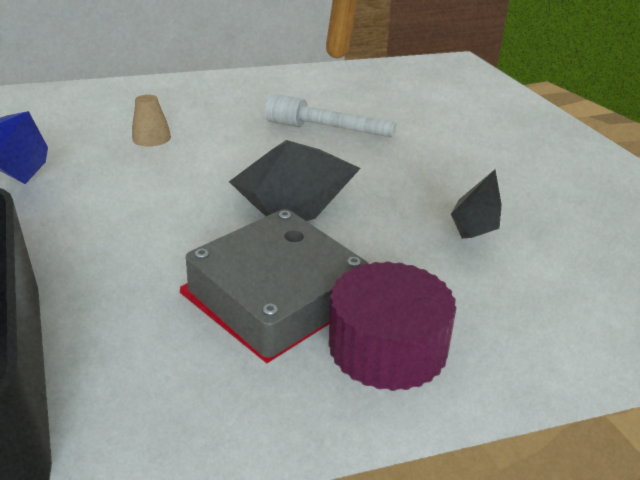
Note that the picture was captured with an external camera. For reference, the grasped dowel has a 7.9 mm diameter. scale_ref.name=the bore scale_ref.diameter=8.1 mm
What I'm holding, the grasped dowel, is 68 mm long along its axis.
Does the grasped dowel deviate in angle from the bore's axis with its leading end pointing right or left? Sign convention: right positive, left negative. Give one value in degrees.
-4

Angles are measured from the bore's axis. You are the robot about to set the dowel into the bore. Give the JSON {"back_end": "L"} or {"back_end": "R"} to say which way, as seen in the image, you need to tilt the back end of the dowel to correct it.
{"back_end": "L"}

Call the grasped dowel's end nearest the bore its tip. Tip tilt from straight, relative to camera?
11° away from the camera.

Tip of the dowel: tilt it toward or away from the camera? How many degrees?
Toward, 11°

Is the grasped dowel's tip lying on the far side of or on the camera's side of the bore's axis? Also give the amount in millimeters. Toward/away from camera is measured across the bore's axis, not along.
5 mm to the far side
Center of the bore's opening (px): (294, 236)
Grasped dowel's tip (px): (335, 56)
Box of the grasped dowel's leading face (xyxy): [330, 53, 340, 59]
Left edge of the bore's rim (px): (284, 235)
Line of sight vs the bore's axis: 54 degrees
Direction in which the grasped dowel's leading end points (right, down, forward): [-0.13, 0.67, 0.73]
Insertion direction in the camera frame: [-0.07, 0.80, 0.59]
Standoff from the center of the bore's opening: 75 mm
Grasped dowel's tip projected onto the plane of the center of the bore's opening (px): (319, 231)
